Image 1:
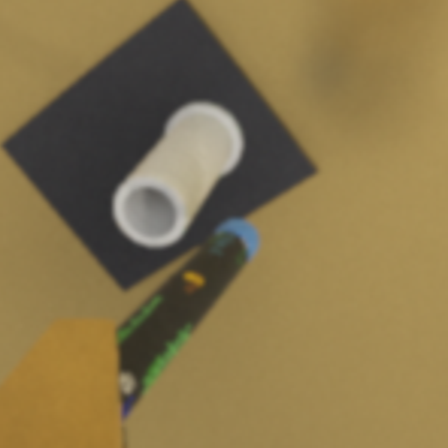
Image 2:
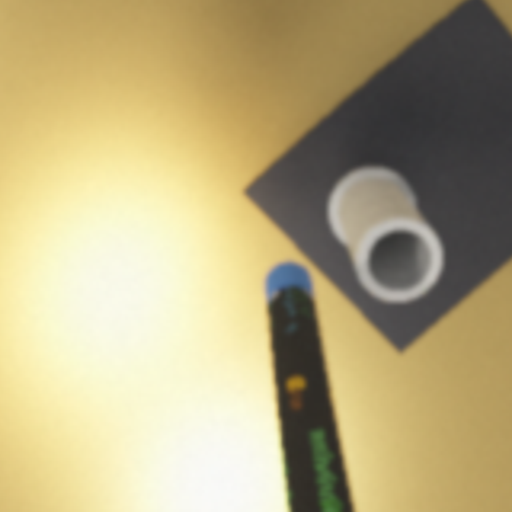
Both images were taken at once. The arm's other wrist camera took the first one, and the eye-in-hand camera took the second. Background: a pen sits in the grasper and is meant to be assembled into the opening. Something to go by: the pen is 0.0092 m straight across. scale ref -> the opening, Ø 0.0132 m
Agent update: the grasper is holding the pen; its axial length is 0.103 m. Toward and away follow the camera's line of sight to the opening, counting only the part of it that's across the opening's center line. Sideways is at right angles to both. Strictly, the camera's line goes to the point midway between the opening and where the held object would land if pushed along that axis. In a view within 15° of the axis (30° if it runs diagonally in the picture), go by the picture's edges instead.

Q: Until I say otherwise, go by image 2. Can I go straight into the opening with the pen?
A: Not yet. Tilt the pen's rear end 12° toward the camera, pivoting on its leading end. Move the pen 0.022 m right and 0.006 m away from the camera. Then slide it straight in.
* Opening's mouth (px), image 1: (149, 212)
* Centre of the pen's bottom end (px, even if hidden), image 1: (239, 238)
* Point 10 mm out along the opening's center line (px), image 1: (134, 232)
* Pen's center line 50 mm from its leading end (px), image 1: (165, 321)
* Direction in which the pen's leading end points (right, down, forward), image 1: [0.24, -0.28, 0.93]
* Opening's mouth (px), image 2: (399, 260)
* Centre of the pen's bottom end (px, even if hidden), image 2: (287, 280)
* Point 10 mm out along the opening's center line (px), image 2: (407, 275)
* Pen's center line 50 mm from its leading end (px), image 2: (311, 448)
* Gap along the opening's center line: 0.007 m
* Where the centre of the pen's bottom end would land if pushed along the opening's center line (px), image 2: (286, 269)
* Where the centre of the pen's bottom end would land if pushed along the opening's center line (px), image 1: (246, 224)
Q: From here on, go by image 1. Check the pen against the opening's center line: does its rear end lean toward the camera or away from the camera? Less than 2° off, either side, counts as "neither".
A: Toward
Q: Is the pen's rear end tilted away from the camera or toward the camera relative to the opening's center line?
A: Toward
